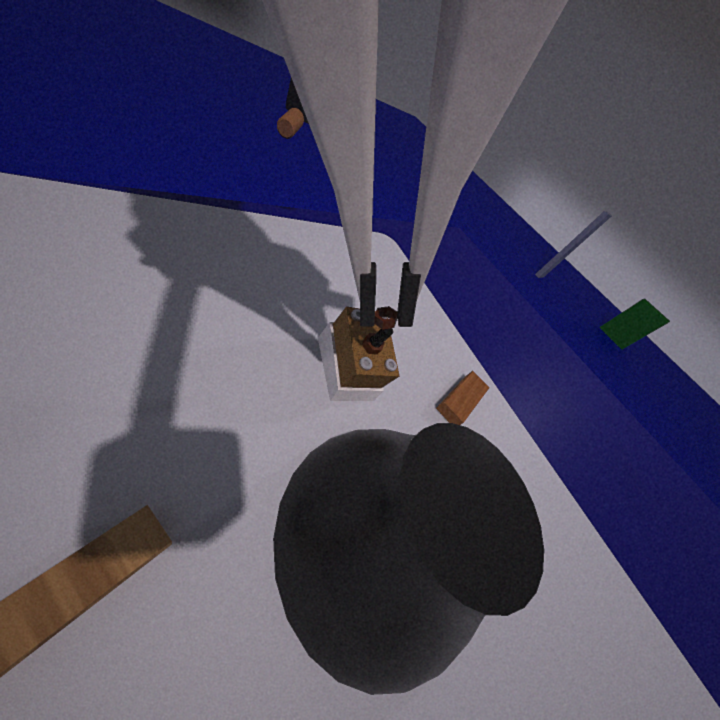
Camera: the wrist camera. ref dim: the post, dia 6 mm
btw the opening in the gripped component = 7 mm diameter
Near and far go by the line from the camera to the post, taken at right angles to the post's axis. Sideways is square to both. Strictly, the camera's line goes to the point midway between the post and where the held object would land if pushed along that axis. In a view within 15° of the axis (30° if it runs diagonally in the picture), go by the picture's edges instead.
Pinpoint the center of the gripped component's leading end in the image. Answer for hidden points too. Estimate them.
x=385, y=322
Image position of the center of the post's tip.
x=388, y=329
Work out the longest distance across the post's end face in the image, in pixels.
12
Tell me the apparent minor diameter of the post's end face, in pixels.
9
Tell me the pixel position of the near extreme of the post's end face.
x=385, y=332
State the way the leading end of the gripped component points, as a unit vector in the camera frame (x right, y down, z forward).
[0.00, 0.67, 0.74]
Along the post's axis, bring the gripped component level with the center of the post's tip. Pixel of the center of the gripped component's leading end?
x=380, y=327
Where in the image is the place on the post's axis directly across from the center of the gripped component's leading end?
x=393, y=324
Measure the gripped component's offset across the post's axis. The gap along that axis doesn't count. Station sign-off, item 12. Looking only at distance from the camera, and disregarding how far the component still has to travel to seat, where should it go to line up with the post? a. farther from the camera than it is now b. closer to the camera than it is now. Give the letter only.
a
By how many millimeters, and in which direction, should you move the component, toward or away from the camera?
3 mm away from the camera
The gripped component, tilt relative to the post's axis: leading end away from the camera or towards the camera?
away
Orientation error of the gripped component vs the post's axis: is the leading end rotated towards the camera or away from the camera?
away
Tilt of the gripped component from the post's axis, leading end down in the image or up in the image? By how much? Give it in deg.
30° down
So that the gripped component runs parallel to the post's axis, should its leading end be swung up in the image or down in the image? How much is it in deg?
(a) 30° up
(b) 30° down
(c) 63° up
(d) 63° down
a
